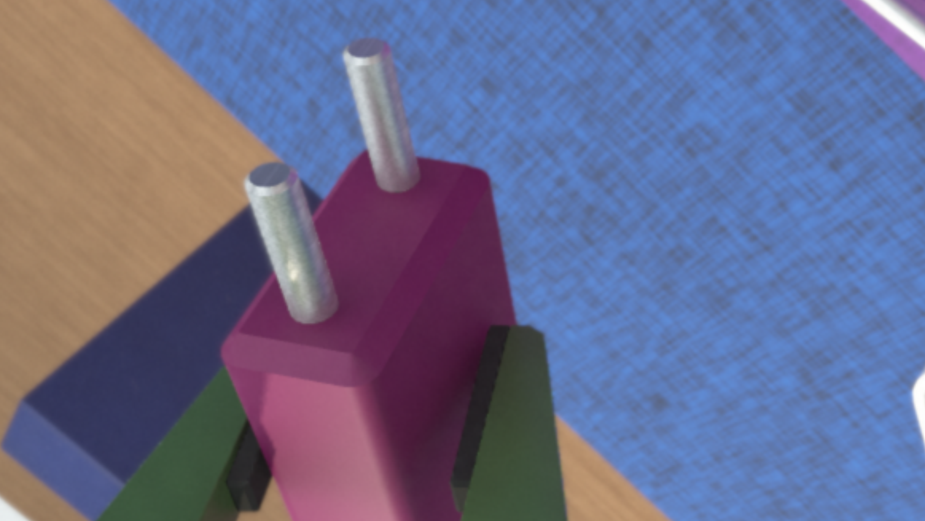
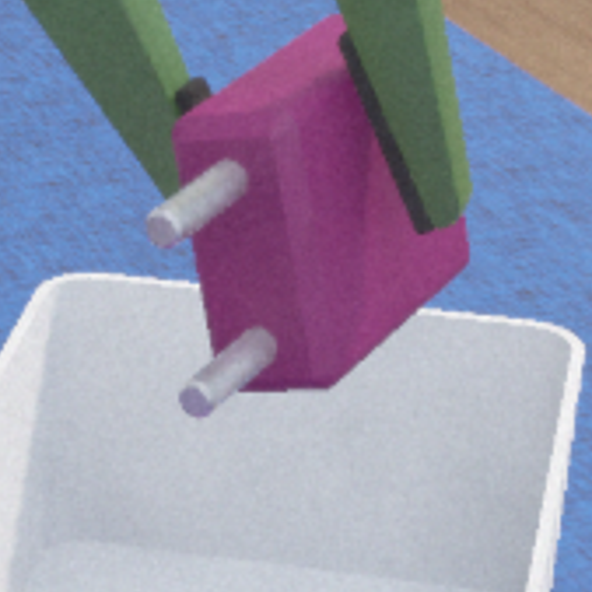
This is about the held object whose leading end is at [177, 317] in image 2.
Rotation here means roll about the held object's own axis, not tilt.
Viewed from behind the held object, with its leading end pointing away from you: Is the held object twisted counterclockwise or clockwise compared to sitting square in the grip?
counterclockwise
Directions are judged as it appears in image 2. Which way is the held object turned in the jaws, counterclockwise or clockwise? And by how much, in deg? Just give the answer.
clockwise, 13°
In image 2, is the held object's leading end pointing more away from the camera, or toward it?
toward
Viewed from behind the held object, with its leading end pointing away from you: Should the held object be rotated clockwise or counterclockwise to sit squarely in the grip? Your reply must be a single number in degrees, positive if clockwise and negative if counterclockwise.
13
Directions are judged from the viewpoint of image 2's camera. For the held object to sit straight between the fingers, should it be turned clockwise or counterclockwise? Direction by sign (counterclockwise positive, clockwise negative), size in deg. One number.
13
